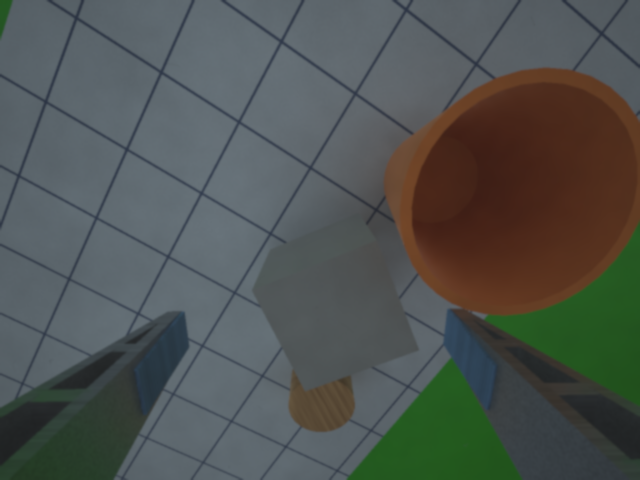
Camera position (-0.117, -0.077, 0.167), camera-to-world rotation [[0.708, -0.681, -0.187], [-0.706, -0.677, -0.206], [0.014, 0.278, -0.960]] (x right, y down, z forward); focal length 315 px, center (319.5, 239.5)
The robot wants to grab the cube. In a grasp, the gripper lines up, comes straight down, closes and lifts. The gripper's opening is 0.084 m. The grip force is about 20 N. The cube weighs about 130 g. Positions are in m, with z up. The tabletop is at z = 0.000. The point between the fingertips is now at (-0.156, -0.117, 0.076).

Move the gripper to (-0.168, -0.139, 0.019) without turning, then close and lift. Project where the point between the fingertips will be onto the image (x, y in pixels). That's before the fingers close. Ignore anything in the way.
(331, 309)

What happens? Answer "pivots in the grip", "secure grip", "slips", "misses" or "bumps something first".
secure grip

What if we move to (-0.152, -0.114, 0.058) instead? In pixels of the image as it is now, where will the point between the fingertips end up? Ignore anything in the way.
(320, 291)

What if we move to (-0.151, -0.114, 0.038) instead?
(320, 269)
